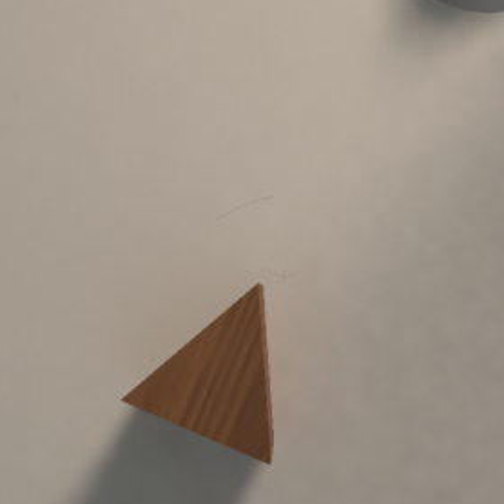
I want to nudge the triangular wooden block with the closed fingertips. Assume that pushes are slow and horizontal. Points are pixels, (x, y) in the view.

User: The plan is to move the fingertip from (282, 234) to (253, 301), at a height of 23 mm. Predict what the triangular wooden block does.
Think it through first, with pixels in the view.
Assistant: In the view, it goes mostly down.
The center of mass is at (222, 375).
The push's line passes through the center of mass.
Pushing down, through the center of mass, slides it with almost no turn.
Answer: It slides along with almost no turn.
